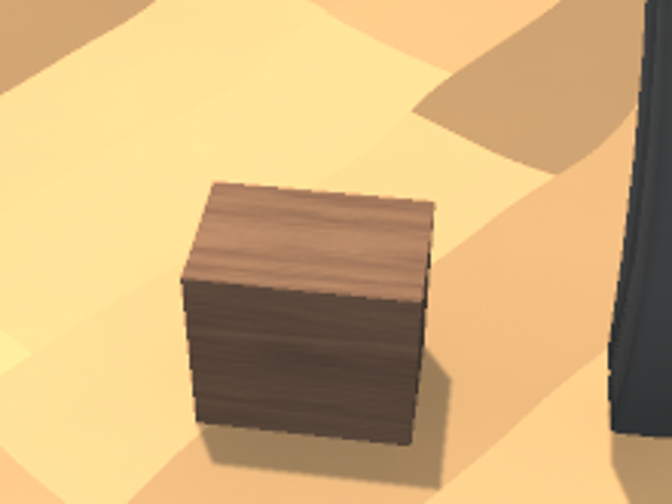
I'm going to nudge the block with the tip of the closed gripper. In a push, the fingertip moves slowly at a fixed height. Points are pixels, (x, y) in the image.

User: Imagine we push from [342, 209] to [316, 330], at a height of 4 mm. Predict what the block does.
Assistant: It slides along with almost no turn.
